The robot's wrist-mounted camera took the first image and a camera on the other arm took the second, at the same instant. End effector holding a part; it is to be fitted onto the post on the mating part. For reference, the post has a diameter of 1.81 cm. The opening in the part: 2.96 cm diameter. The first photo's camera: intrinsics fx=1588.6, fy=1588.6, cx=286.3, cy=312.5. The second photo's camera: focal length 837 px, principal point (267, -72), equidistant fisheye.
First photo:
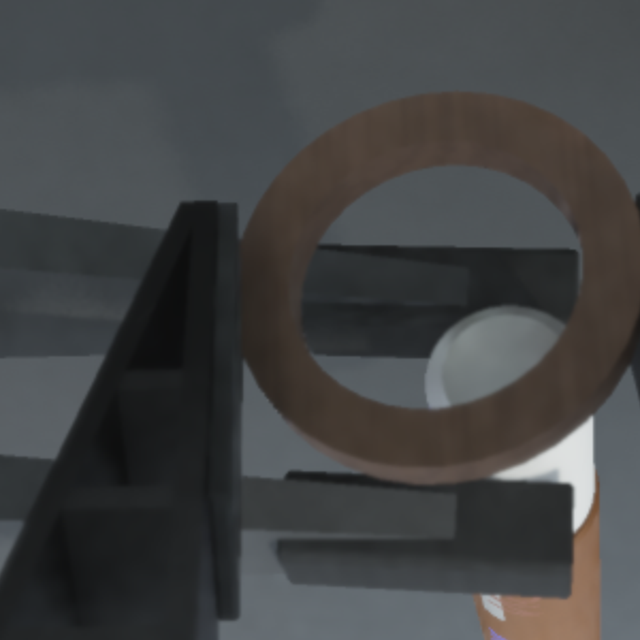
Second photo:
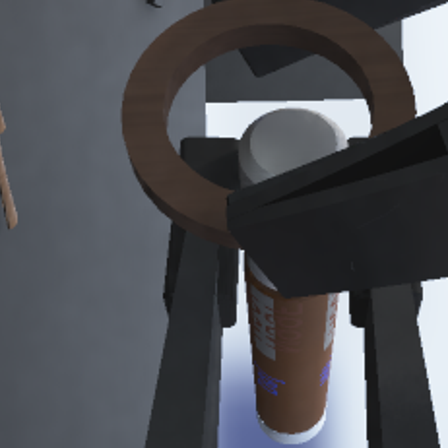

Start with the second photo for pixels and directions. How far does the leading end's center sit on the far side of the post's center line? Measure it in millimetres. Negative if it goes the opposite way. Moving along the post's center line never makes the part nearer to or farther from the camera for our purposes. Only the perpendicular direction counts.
-6.1
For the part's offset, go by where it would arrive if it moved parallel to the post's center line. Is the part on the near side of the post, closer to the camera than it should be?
Yes
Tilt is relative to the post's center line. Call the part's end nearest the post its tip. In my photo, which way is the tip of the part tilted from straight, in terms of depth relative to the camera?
Away from the camera
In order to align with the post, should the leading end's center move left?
No
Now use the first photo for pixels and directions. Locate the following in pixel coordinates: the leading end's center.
(441, 291)
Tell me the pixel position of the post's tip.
(507, 374)
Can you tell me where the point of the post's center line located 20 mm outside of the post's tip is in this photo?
(496, 292)
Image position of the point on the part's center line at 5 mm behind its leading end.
(432, 269)
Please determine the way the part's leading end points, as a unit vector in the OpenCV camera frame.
[0.26, 0.42, 0.87]
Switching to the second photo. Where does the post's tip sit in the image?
(293, 142)
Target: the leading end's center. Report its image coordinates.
(269, 123)
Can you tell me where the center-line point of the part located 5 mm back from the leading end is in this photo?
(268, 103)
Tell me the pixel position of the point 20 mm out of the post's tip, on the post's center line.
(293, 58)
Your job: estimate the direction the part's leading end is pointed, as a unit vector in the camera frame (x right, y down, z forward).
[0.01, 0.73, 0.68]
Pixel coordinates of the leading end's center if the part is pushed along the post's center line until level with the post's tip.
(270, 173)
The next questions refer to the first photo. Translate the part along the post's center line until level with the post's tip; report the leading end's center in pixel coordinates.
(451, 342)
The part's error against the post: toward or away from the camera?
Away
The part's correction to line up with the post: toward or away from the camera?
Toward
